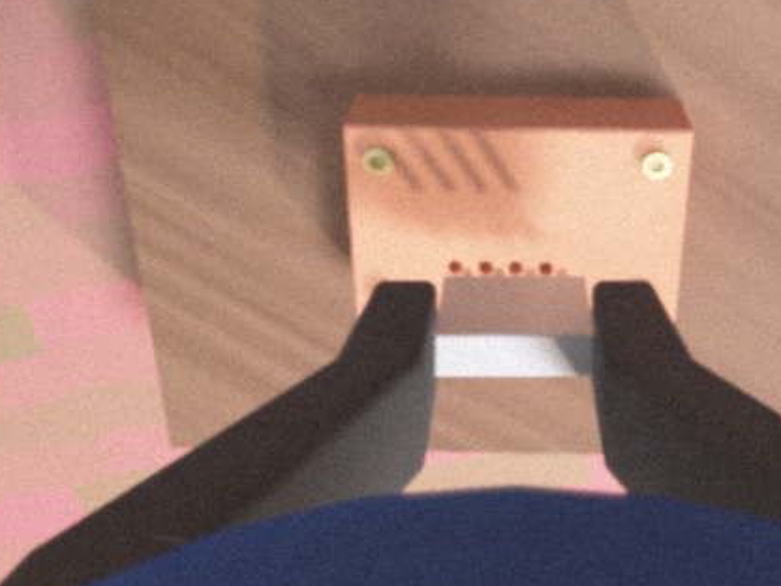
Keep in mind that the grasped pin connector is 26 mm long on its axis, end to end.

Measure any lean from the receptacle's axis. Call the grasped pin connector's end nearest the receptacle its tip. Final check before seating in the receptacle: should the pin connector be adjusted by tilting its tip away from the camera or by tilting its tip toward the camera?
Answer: It should be adjusted by tilting its tip 10° toward the camera.

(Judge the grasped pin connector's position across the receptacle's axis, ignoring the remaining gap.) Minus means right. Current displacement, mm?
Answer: -2 mm

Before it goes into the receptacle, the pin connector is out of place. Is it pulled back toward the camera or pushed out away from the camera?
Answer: Pulled back
